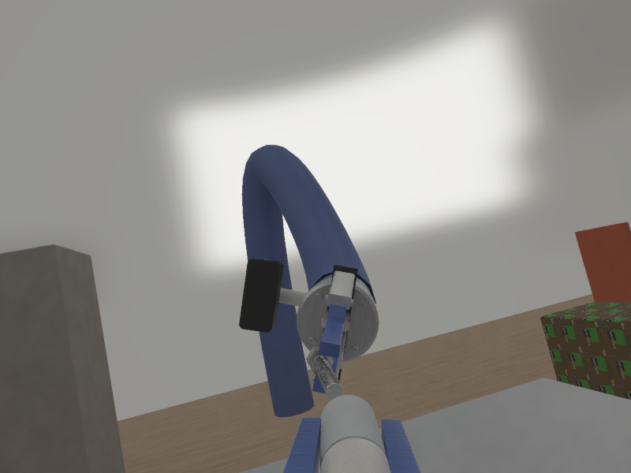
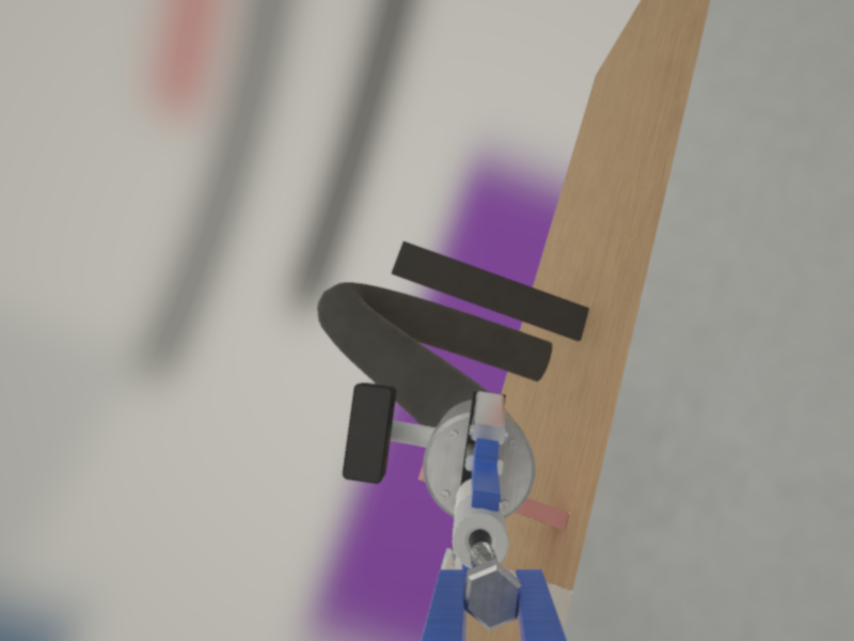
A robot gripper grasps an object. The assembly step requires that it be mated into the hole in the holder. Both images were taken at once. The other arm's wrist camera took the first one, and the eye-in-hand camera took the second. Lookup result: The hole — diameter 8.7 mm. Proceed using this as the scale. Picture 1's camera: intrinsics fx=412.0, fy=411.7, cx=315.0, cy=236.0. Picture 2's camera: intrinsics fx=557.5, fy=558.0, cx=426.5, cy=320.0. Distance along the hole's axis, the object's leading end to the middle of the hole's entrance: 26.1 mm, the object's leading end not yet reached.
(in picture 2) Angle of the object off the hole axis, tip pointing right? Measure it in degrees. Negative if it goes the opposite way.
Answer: -2
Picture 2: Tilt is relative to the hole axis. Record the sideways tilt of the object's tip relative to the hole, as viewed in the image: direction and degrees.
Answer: Left, 2°
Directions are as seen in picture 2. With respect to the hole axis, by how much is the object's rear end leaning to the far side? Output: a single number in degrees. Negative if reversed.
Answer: -8
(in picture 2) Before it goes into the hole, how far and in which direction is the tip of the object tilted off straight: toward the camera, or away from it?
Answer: 8° away from the camera
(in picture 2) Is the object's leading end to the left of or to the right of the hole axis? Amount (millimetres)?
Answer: 0 mm
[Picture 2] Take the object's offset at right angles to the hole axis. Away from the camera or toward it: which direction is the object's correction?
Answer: Away from the camera.
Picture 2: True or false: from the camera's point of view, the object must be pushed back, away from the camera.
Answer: True
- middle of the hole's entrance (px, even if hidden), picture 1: (348, 421)
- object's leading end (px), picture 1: (334, 392)
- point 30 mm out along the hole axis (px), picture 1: (343, 389)
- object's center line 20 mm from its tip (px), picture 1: (327, 376)
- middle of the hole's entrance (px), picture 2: (480, 542)
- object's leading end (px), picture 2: (482, 554)
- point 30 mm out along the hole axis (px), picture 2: (482, 573)
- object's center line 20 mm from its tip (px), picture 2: (485, 569)
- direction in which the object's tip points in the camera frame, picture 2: [0.05, 0.21, 0.98]
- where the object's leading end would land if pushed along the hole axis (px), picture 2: (480, 530)
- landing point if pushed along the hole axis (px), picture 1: (336, 420)
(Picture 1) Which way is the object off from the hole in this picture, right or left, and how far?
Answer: Left, 4 mm
